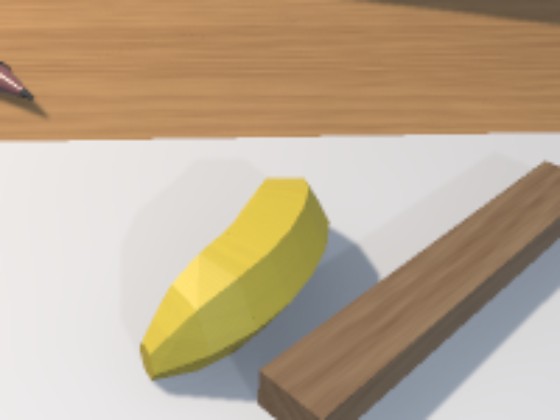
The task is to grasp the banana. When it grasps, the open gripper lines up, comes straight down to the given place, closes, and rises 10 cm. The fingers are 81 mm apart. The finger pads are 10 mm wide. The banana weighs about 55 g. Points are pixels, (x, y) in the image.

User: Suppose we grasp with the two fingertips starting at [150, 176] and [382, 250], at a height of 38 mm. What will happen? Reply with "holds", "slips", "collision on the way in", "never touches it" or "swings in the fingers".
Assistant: never touches it
